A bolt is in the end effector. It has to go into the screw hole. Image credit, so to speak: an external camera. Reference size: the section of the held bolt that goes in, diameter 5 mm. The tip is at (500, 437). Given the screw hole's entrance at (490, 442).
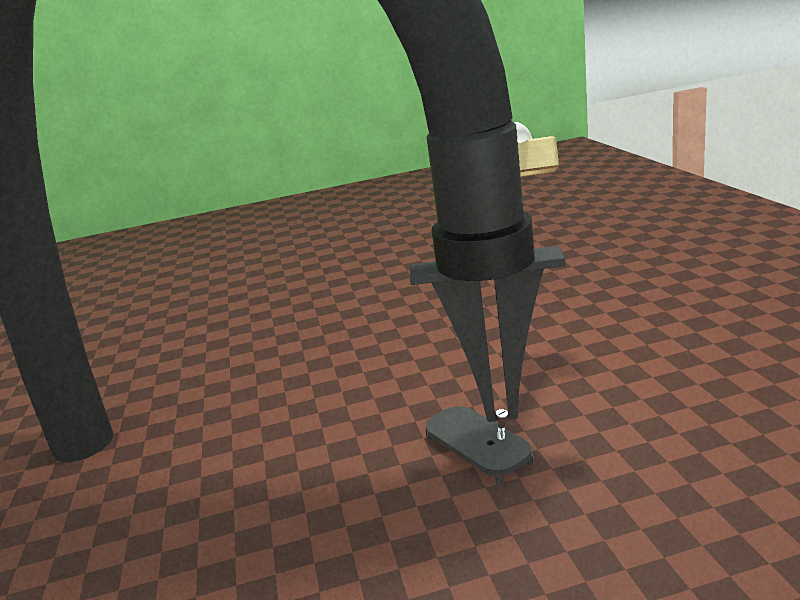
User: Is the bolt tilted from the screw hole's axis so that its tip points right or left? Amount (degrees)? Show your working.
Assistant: Tip at (500, 437)
20 mm back along its center line: (501, 415)
If it were straight, that would be at (498, 414)
The difference has a component of 3.3 px right
At about 1.43 px/mm, that's 3.3 / 1.43 = 2.3 mm
Its upper end leans asin(2.3 / 20) = 7° that way, so its tip points left
Final answer: 7° left
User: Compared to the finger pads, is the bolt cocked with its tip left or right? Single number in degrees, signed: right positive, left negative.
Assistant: -7
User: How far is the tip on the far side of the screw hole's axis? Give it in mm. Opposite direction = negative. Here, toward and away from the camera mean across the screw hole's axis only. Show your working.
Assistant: Tip at (500, 437), screw hole at (490, 442)
Gap along the axis ≈ 1.9 mm
Pushed straight in, it lands at (501, 440)
Its miss has a component of 1.7 px away from the camera
Scale that way ≈ 0.84 px/mm
Offset = 1.7 / 0.84 = 2.0 mm
Final answer: 2.0
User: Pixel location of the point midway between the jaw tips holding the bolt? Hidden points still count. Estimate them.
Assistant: (502, 418)
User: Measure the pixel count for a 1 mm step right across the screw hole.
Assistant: 1.4
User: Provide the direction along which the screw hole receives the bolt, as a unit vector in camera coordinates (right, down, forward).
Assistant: [0.14, 0.90, 0.41]
